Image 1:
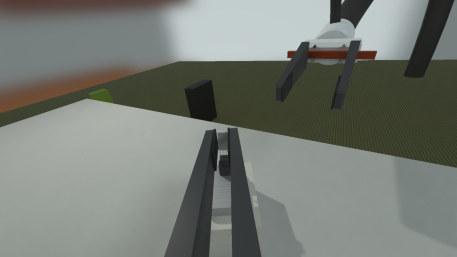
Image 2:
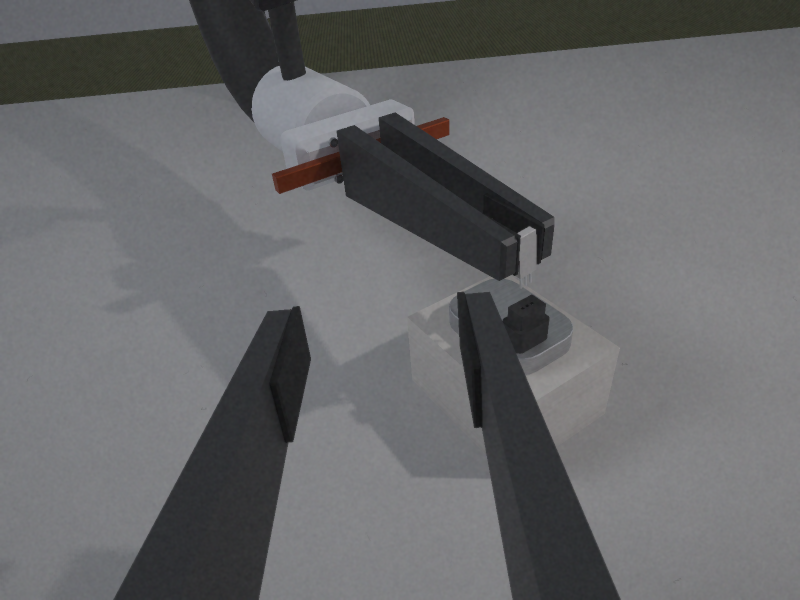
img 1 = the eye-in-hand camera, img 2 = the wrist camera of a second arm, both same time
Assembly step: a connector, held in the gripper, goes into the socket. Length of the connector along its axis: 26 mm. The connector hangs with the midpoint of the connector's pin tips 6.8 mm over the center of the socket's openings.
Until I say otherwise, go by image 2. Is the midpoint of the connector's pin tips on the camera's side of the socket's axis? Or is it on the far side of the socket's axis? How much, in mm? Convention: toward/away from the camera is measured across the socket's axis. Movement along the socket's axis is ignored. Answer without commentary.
4.5 mm to the far side
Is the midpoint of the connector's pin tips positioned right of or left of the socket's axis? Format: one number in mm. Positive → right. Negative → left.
-1.2
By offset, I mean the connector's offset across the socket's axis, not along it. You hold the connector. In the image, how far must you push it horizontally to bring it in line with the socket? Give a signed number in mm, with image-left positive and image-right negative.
-1.2 mm
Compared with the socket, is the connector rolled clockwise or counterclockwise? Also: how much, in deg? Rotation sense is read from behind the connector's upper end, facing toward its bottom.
0.0°
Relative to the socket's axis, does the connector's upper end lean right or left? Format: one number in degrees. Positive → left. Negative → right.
+4.8
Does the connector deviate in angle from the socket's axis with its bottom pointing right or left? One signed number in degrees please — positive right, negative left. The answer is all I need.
+4.8
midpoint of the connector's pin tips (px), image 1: (223, 154)
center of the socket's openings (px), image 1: (226, 157)
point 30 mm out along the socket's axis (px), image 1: (223, 130)
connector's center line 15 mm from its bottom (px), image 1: (222, 141)
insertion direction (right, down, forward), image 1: [0.10, 0.86, 0.50]
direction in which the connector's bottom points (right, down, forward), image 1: [0.00, 0.85, 0.52]
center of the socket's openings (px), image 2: (527, 305)
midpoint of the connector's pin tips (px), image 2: (525, 285)
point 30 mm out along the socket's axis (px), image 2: (532, 242)
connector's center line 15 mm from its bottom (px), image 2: (524, 255)
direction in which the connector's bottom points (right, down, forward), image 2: [0.16, 0.75, 0.64]
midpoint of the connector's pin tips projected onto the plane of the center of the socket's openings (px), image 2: (524, 298)
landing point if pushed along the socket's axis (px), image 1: (224, 160)
